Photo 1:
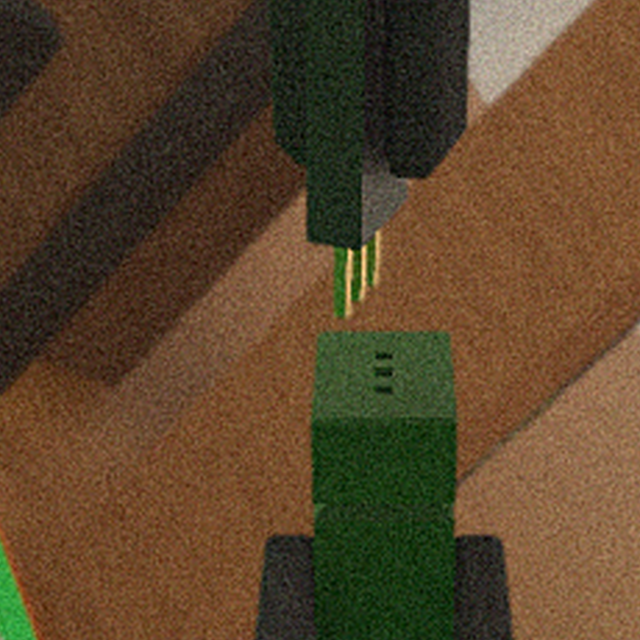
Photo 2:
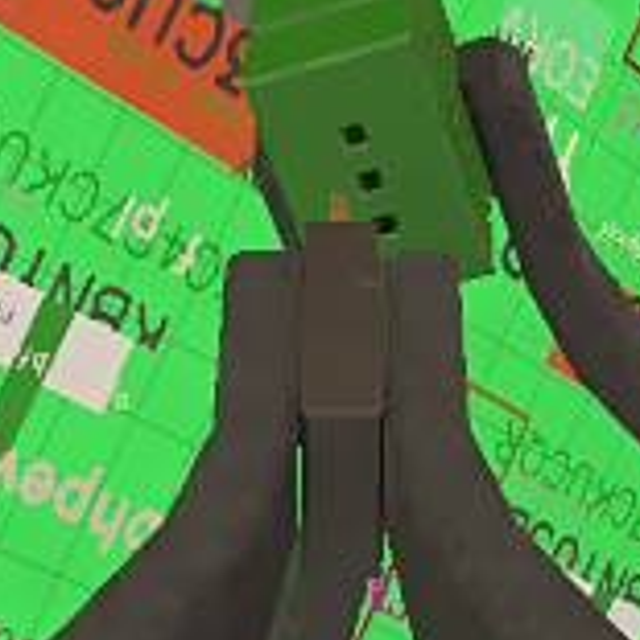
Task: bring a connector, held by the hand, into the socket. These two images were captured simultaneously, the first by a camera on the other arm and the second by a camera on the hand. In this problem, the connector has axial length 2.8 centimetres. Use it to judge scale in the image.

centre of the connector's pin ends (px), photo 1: (356, 299)
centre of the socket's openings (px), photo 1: (384, 372)
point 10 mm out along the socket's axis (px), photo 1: (384, 257)
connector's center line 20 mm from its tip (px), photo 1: (360, 50)
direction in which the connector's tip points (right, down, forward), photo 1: [-0.02, 0.84, 0.54]
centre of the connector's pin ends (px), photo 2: (339, 248)
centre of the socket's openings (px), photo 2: (370, 182)
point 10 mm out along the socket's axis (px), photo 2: (368, 254)
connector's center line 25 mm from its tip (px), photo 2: (342, 471)
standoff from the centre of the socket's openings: 6.7 mm
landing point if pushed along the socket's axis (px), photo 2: (341, 199)
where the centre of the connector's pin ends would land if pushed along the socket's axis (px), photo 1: (357, 375)
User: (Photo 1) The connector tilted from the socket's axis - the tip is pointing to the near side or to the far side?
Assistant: far side
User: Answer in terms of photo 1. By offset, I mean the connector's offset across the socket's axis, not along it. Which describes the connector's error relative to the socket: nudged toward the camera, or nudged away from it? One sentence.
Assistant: It's nudged toward the camera.
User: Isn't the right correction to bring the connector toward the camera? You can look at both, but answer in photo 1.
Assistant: No
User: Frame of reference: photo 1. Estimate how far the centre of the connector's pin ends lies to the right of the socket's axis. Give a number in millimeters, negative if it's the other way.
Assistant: -2.2
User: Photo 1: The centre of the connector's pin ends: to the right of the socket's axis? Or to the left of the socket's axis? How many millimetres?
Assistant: left, 2.2 mm
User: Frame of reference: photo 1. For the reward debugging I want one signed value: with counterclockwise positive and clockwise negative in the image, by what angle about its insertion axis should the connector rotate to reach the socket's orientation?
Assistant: 18°
